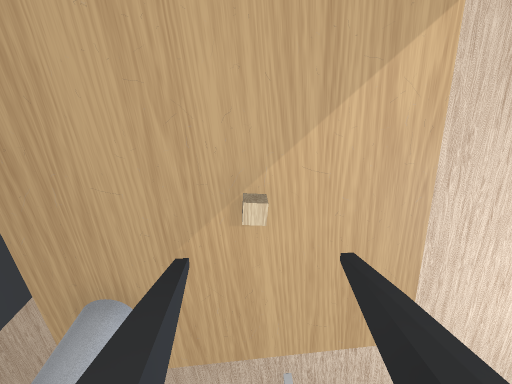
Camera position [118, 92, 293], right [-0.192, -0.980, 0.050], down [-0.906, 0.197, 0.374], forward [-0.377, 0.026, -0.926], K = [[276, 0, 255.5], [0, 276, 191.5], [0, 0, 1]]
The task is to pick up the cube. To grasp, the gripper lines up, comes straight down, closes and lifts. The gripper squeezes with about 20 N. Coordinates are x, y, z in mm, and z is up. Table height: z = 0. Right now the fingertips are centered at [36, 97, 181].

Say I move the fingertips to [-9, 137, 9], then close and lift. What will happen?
A finger hits the cube on the way in.

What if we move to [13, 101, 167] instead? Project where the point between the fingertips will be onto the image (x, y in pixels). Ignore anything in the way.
[264, 279]

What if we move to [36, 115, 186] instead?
[229, 272]
